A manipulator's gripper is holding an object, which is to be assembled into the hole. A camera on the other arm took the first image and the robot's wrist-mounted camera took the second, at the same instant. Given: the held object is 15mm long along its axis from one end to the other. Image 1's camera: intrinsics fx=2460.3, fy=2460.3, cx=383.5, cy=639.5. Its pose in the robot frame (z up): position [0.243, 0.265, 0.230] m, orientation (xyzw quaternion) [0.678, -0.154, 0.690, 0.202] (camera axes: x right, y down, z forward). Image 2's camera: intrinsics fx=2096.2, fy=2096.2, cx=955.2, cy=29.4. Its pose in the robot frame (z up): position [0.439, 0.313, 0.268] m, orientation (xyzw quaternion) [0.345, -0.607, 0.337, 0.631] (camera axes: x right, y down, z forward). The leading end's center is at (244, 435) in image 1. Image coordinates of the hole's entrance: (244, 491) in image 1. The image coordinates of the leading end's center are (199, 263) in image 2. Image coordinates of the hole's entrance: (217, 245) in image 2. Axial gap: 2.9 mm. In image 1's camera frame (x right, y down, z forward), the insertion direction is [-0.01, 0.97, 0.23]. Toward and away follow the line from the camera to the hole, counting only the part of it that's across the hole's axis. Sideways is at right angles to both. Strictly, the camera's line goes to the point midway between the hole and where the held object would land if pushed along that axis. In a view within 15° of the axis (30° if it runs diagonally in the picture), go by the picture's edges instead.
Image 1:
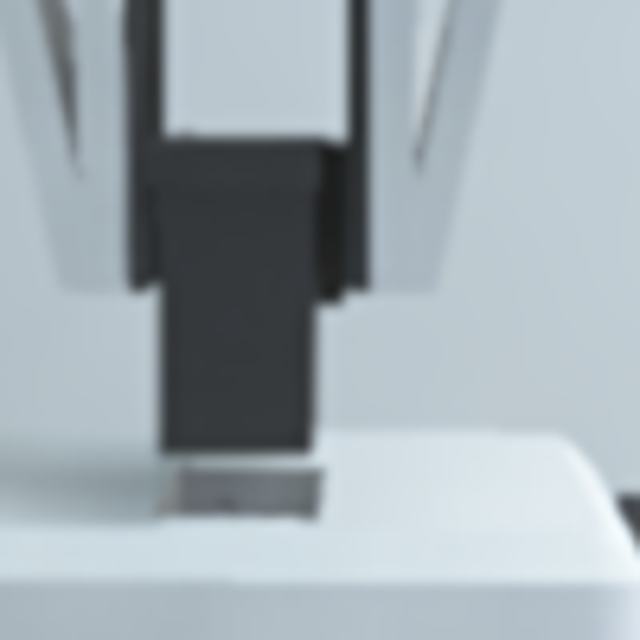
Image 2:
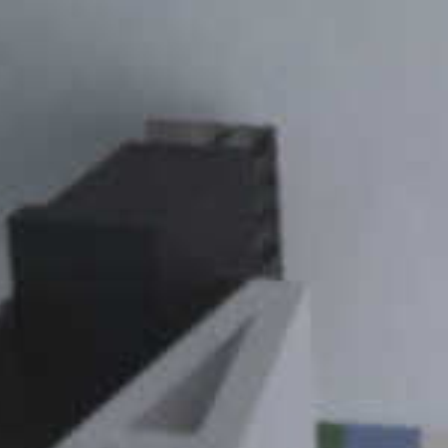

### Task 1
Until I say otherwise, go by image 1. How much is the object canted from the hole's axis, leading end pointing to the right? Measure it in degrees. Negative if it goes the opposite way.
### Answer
0
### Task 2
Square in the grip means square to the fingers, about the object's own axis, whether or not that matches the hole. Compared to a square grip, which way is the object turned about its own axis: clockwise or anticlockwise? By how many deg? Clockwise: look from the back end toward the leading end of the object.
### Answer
0°
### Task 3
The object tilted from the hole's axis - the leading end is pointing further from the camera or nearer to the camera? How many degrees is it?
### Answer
0°
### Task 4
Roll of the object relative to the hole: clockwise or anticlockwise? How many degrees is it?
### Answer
0°
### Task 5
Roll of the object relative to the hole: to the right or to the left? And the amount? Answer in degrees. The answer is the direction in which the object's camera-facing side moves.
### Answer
0°
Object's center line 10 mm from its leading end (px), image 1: (243, 237)
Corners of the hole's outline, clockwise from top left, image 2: (145, 118), (276, 126), (287, 367), (161, 360)
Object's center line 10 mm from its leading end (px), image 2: (130, 331)
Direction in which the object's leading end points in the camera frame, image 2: [0.04, -0.28, 0.96]
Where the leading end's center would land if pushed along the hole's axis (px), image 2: (217, 245)
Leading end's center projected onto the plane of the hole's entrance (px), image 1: (244, 491)
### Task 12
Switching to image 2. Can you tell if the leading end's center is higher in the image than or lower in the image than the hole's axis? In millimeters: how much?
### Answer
0.0 mm
